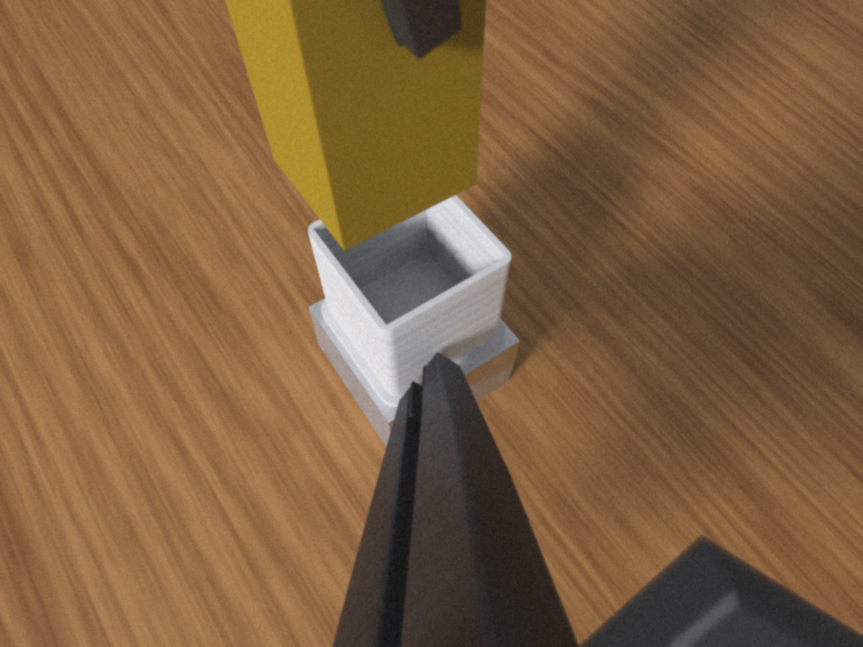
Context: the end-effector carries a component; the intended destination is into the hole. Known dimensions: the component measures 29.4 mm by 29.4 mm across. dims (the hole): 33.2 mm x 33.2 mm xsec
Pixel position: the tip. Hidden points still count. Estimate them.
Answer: (373, 173)

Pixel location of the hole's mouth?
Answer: (408, 242)

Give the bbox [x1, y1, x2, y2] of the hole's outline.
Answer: [313, 172, 506, 325]

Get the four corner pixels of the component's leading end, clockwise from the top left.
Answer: (278, 161), (396, 109), (472, 186), (346, 249)

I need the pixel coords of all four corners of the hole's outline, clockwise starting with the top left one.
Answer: (313, 228), (426, 172), (506, 256), (386, 325)

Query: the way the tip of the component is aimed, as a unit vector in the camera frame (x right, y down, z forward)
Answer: [0.03, 0.55, 0.84]

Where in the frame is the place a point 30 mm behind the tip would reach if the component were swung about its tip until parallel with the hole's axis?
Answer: (357, 34)

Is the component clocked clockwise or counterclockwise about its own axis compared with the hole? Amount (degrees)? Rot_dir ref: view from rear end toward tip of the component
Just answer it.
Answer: clockwise, 0.8°

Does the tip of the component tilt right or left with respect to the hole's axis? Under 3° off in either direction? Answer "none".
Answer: none

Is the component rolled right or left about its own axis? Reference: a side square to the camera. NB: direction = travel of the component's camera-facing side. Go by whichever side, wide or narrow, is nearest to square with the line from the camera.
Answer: right

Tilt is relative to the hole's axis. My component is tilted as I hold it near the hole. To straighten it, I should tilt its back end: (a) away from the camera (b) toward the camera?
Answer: b

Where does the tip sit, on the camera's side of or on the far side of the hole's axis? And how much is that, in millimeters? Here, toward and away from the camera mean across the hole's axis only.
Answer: camera's side, 3.0 mm
